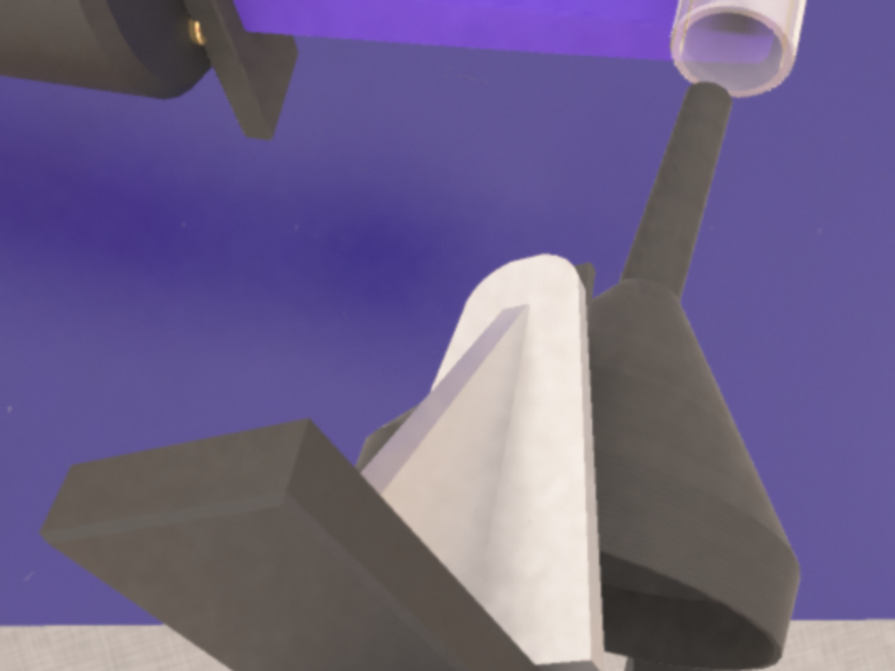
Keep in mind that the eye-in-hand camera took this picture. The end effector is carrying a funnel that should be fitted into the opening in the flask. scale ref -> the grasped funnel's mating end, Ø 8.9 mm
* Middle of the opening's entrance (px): (731, 53)
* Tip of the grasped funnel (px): (708, 99)
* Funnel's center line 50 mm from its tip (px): (617, 396)
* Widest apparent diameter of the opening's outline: 104 px
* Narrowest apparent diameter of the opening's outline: 78 px
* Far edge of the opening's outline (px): (723, 90)
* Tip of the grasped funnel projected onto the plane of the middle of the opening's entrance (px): (717, 57)
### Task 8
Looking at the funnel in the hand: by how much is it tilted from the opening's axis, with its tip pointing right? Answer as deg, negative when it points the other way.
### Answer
4
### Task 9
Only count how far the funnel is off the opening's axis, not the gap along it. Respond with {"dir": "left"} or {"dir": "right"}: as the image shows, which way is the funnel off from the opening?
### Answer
{"dir": "left"}
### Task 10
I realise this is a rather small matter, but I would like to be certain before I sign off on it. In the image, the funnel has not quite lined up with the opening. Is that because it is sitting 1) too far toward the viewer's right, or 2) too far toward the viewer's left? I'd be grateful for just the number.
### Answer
2
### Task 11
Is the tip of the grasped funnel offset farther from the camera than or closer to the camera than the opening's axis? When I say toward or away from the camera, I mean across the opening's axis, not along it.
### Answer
Farther
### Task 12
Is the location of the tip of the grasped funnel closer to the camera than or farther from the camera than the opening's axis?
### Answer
Farther
